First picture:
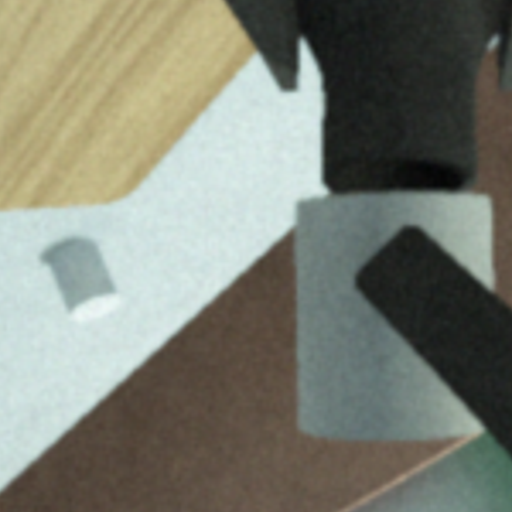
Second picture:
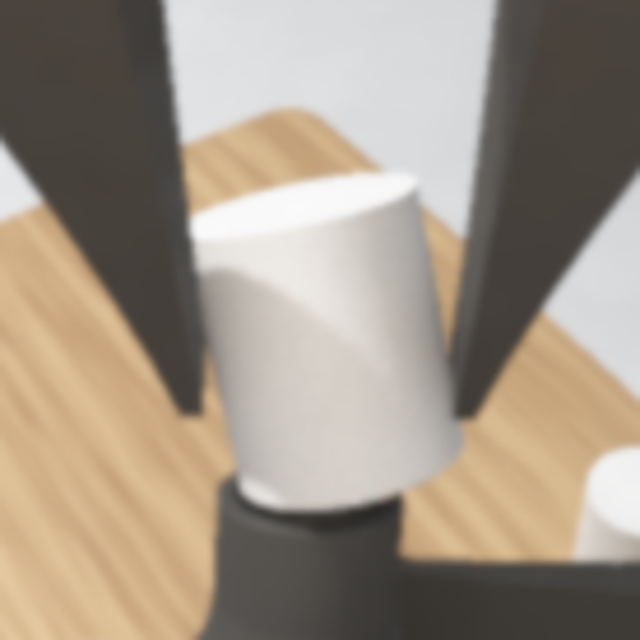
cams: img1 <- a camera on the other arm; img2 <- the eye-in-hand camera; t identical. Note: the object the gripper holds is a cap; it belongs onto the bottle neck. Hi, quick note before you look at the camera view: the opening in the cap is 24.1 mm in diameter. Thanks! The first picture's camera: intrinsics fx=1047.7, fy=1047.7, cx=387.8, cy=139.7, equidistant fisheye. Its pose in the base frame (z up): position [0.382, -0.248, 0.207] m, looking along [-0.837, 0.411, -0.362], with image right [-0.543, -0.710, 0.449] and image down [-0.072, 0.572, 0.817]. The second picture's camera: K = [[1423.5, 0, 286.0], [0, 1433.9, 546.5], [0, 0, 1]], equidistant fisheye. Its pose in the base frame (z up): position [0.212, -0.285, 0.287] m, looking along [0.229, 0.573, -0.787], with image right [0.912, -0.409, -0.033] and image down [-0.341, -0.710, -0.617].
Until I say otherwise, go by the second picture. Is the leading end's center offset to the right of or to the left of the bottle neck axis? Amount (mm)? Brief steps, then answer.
Leading end at [352, 462], bottle neck at [311, 492]
Gap along the axis ≈ 4.1 mm
Pushed straight on, it lands at [349, 494]
Its miss has a component of 38.6 px to the right
Scale that way ≈ 8.41 px/mm
Offset = 38.6 / 8.41 = 4.6 mm
So: right, 4.6 mm
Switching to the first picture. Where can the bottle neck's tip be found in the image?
[399, 182]
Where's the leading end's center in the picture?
[392, 199]
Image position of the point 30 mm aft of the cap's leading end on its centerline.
[397, 417]
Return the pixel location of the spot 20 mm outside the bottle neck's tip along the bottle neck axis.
[399, 319]
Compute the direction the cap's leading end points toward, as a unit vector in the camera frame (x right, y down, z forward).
[-0.02, -0.99, 0.13]
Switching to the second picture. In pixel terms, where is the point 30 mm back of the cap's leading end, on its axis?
[299, 214]
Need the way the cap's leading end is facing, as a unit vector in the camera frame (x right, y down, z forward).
[0.21, 0.90, 0.39]
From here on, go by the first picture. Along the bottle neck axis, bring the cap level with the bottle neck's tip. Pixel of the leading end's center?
[392, 171]
